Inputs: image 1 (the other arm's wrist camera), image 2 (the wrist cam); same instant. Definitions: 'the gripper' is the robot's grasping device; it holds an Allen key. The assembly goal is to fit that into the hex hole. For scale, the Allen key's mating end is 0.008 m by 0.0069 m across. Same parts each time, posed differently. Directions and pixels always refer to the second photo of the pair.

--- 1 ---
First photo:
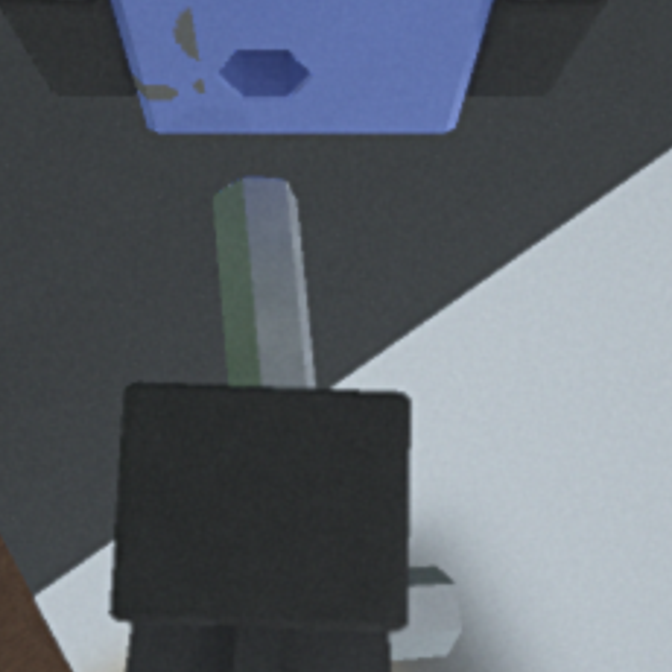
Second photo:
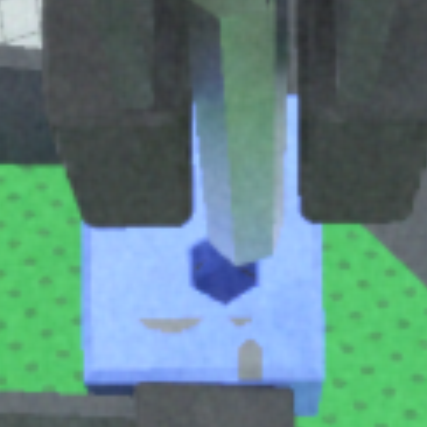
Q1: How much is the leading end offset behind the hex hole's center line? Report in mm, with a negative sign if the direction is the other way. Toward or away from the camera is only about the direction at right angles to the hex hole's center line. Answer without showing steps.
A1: -1
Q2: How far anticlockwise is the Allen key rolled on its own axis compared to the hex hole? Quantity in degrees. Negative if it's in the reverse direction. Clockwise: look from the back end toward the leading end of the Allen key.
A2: -16.8
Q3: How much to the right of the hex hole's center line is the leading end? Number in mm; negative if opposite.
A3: 2
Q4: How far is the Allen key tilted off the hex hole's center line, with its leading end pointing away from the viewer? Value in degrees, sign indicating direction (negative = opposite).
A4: -5.4
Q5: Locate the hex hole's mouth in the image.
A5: (224, 265)

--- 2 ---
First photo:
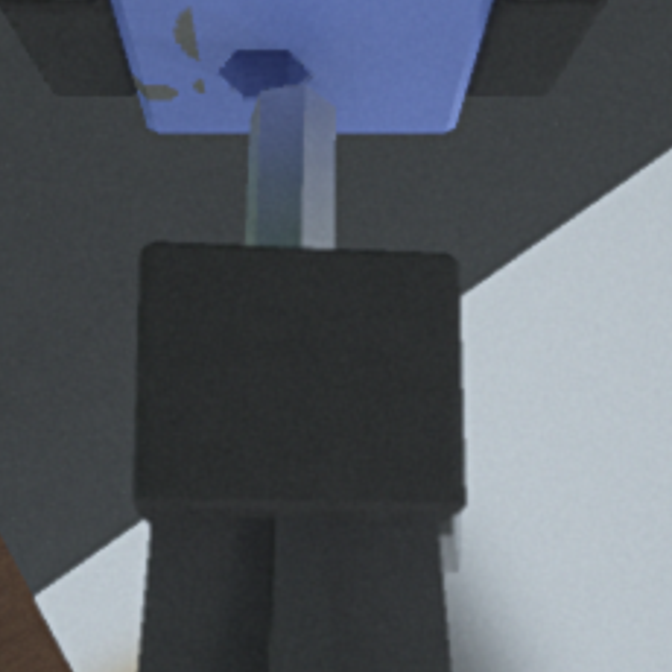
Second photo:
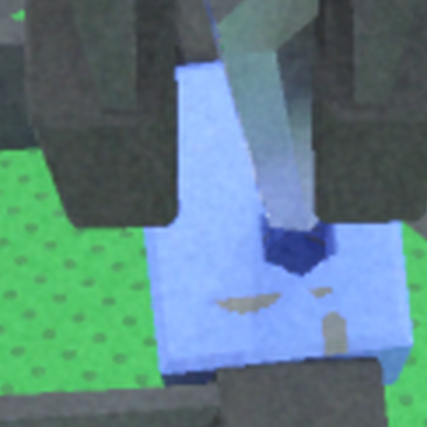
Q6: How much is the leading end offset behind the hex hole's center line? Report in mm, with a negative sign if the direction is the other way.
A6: 3
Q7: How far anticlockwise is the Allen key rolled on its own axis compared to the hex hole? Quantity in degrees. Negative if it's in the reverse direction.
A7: 13.5
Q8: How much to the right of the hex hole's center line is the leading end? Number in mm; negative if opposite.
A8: -1
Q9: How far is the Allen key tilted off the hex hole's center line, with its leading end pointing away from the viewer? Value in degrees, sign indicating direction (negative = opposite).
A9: 2.4
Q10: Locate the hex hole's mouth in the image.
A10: (297, 234)

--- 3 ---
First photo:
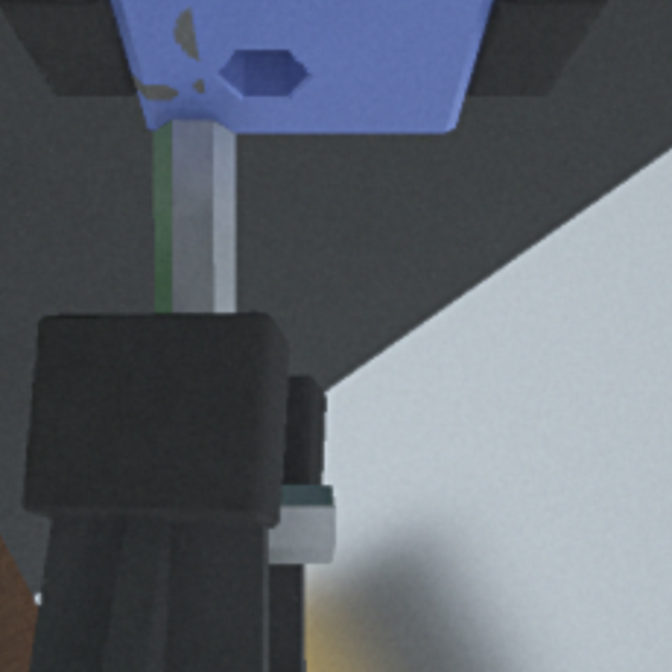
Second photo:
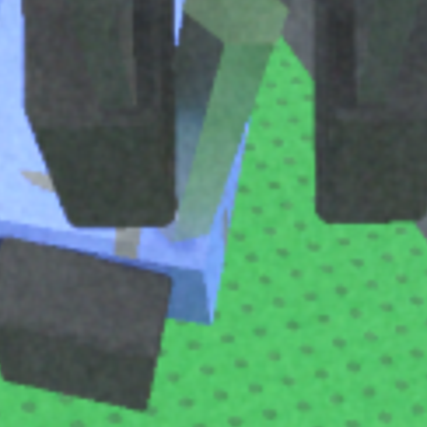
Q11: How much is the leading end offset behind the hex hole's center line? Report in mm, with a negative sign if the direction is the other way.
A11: -9
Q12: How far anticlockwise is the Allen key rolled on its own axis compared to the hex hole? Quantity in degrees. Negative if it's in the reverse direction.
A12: -3.7
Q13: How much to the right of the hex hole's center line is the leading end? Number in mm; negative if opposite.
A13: 4
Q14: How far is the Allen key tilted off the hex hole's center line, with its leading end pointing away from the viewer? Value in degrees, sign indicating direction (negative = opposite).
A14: 4.4
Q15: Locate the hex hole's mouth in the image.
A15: (121, 130)

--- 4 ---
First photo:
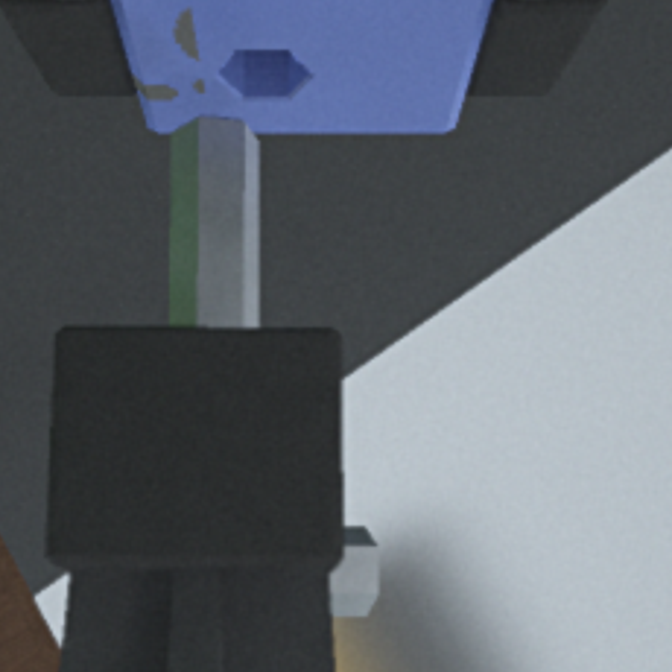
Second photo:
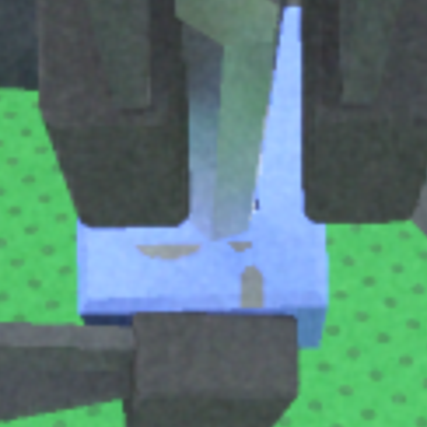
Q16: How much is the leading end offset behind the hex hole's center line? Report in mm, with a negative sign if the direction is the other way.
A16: -4
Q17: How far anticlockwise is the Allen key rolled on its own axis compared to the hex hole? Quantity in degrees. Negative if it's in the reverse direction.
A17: -14.3
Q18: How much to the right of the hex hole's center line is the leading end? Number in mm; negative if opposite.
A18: 0
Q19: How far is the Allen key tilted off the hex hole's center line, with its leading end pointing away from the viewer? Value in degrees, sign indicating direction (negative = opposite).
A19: -0.1
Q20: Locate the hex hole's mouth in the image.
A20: (223, 187)

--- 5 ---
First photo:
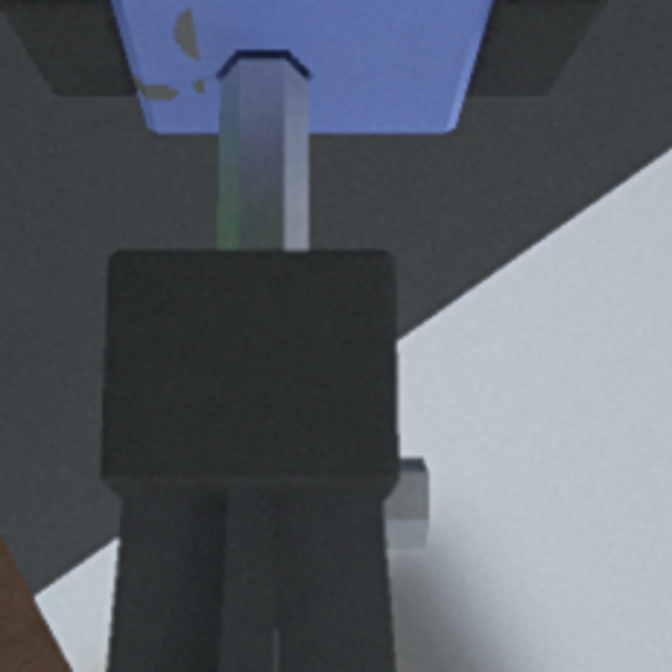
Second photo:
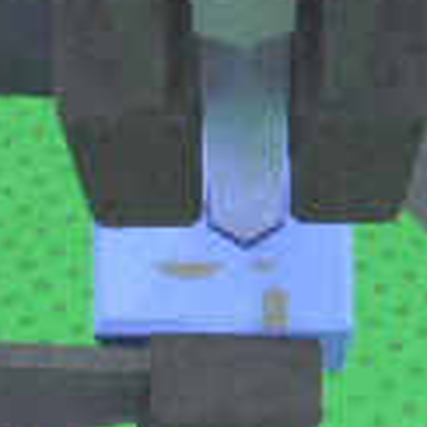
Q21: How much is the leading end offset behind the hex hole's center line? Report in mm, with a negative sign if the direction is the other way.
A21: 0
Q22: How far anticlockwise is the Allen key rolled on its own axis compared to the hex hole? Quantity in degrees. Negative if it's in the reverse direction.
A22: 0.0
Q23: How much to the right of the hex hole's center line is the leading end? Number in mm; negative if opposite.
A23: 0
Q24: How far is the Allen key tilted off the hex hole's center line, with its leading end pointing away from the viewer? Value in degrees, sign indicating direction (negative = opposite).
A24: 0.0
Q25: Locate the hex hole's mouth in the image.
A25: (246, 205)
